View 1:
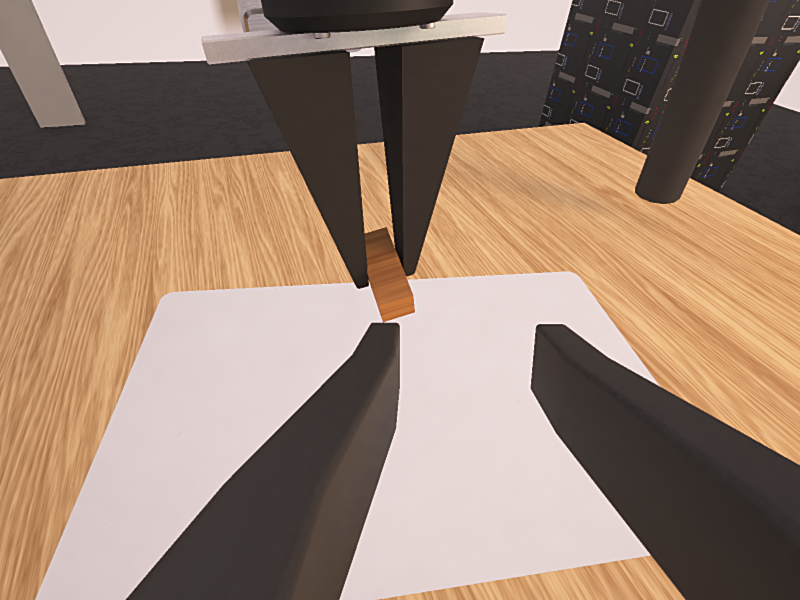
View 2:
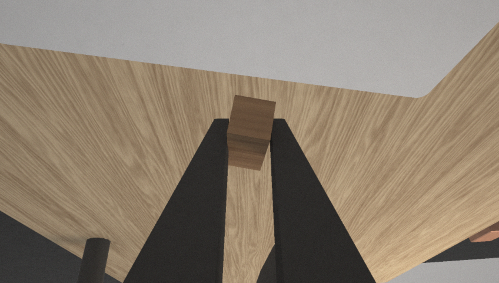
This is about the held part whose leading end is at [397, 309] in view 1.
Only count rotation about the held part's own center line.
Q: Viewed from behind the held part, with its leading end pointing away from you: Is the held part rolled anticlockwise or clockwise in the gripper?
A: clockwise
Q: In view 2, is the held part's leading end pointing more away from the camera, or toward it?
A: away
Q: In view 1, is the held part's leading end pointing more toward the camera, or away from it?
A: toward
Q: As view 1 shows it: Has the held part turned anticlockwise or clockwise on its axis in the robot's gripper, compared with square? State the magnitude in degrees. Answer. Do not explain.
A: 10° anticlockwise
